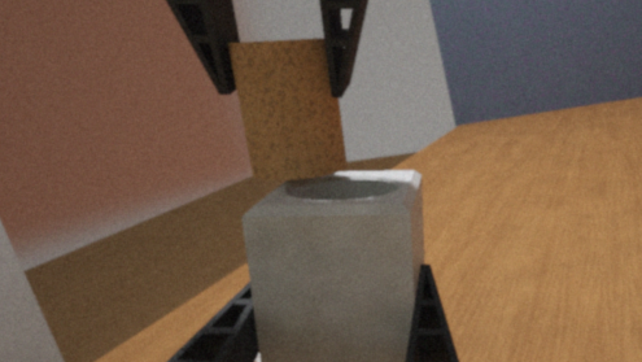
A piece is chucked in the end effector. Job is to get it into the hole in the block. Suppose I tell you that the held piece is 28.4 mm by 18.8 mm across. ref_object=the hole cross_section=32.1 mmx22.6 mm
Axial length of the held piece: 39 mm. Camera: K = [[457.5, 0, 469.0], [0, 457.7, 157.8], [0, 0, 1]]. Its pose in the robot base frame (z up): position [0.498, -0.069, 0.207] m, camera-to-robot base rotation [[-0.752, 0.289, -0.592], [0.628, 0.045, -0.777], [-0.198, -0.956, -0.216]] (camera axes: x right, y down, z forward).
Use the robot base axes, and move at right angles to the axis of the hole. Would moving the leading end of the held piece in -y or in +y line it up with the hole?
+y
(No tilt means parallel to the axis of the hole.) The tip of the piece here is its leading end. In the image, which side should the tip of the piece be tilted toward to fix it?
Left
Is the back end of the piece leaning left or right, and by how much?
Left, 3°
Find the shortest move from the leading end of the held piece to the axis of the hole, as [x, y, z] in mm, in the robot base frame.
[-7.0, 14.8, -2.9]
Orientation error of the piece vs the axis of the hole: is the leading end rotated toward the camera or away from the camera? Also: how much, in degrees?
Away, 1 degree
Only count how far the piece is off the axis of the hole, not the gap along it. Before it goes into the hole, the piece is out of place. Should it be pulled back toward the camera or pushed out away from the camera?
Pulled back
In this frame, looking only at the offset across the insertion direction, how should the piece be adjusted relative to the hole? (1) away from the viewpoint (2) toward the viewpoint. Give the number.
2
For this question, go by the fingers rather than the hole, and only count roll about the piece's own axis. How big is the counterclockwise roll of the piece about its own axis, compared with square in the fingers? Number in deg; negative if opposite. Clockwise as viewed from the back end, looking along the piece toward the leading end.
0
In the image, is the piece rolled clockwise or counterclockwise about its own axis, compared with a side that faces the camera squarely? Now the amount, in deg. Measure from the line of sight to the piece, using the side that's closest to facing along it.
Clockwise, 20 degrees
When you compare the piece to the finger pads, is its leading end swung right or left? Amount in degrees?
Right, 5 degrees
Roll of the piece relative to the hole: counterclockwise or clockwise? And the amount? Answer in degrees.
Counterclockwise, 1 degree
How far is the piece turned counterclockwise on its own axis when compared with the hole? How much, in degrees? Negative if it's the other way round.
1
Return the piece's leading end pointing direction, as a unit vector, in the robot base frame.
[0.08, -0.13, -0.99]
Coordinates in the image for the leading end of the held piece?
(300, 170)
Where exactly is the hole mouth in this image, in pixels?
(344, 186)
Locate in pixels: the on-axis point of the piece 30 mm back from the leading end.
(285, 72)
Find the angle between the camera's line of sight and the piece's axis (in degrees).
75 degrees
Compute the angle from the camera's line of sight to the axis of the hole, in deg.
74 degrees
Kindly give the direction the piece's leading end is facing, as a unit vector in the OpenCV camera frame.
[0.05, 0.96, 0.27]
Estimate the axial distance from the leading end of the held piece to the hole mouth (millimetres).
3 mm
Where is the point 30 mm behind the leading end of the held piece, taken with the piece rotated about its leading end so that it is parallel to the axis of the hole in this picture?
(291, 71)
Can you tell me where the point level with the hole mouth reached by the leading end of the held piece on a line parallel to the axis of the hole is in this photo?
(301, 181)
